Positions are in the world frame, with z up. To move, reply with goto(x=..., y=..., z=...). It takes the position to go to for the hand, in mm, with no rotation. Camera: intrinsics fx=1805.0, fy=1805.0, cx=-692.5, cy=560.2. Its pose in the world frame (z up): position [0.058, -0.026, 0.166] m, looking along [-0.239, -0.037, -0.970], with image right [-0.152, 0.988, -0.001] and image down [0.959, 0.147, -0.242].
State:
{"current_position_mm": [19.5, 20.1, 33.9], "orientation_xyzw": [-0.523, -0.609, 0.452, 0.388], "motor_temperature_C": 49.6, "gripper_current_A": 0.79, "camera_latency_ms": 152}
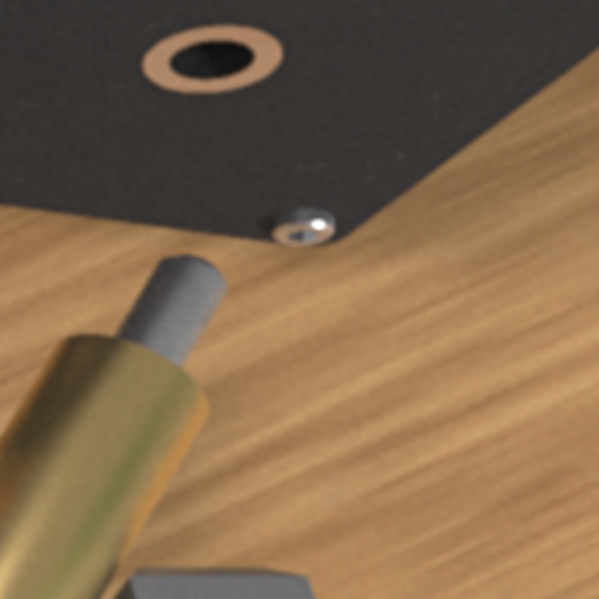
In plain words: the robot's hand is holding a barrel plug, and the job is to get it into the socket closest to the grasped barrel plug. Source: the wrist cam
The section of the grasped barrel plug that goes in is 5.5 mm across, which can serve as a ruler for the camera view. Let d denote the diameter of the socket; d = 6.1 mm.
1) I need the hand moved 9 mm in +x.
goto(x=28.5, y=20.1, z=33.9)
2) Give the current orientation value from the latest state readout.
[-0.523, -0.609, 0.452, 0.388]
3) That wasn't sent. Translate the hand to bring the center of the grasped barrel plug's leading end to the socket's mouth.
goto(x=3.6, y=18.9, z=37.8)
